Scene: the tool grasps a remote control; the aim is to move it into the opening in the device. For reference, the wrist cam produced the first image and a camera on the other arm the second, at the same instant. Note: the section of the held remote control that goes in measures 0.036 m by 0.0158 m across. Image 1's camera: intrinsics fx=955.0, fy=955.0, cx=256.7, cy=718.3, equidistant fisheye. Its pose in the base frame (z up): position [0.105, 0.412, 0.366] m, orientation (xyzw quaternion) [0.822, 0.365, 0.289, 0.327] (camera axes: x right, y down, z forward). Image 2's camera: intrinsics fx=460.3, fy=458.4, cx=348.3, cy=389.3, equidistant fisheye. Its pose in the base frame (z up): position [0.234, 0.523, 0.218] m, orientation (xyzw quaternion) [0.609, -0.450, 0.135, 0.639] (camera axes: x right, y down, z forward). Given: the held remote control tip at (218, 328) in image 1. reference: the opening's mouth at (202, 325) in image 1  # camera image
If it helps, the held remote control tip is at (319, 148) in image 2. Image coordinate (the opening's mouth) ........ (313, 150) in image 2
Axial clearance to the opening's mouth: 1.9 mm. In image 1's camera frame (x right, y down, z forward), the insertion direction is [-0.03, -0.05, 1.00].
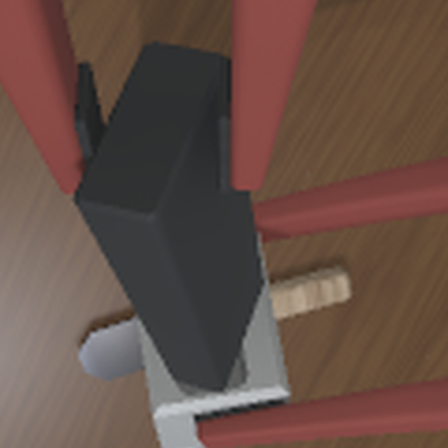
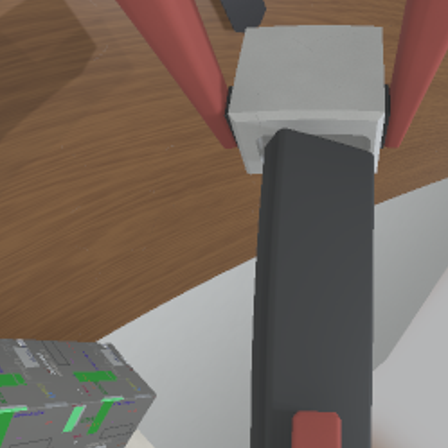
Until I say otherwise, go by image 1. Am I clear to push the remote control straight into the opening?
No. Swing the remote control's rear end 6° right, pivoting on its tip. Roll it 29° counterclockwise, as seen from its rear end. Move the remote control 0.42 cm left and 0.19 cm away from the camera. Then push it straight in.

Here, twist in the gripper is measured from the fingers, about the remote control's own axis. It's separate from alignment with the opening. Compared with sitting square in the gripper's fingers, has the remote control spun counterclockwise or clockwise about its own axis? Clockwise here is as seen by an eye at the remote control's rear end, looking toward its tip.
clockwise

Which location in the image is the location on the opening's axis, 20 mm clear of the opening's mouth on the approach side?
(200, 297)

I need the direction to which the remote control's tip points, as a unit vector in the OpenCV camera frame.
[0.07, -0.06, 1.00]

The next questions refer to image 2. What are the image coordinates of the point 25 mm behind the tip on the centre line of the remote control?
(317, 212)

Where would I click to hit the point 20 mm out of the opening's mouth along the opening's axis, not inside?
(311, 197)

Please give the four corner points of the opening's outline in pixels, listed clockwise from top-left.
(254, 135), (371, 135), (368, 166), (262, 166)

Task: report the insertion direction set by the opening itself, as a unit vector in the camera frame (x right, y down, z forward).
[0.01, -0.99, 0.11]

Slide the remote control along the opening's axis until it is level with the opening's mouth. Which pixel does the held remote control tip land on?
(320, 144)

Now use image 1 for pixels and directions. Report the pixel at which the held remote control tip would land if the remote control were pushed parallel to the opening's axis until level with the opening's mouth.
(218, 330)

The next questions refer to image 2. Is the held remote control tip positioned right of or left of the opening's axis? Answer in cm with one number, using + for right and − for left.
0.21

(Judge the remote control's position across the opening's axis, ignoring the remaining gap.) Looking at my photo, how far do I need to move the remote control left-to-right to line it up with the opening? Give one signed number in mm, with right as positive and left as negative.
-2.1 mm
